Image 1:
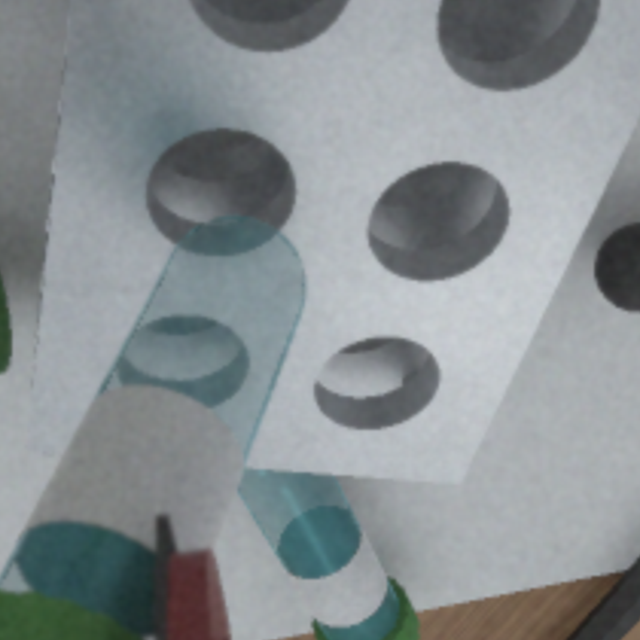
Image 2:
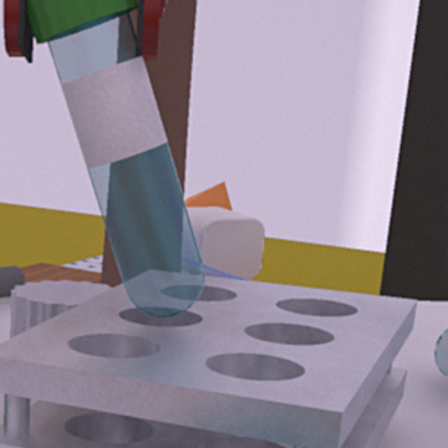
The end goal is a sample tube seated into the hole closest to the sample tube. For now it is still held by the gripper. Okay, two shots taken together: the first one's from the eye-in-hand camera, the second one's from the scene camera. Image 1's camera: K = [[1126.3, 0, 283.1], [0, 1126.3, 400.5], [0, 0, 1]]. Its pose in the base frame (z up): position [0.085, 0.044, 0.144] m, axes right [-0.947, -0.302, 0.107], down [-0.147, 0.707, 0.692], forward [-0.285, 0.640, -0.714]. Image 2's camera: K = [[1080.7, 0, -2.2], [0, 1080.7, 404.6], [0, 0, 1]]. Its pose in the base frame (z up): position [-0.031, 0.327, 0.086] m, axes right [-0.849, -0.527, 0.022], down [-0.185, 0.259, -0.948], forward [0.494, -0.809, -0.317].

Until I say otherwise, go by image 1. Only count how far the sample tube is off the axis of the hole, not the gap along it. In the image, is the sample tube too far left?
No
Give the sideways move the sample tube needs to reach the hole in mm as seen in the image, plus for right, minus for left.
-3.1 mm
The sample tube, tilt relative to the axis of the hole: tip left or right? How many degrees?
Right, 21°
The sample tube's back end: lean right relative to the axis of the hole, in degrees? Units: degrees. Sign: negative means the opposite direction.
-21
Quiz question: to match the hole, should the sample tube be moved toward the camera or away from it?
Toward it
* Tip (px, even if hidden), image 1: [254, 246]
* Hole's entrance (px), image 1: [221, 195]
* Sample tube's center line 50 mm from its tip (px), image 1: [107, 569]
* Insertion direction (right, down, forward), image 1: [-0.11, -0.69, 0.71]
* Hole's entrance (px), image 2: [160, 316]
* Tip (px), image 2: [175, 314]
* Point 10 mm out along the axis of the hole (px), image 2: [163, 270]
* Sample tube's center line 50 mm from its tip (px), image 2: [103, 78]
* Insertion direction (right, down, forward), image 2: [-0.02, 0.95, 0.32]
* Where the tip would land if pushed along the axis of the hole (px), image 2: [174, 324]
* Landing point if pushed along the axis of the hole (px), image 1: [252, 235]
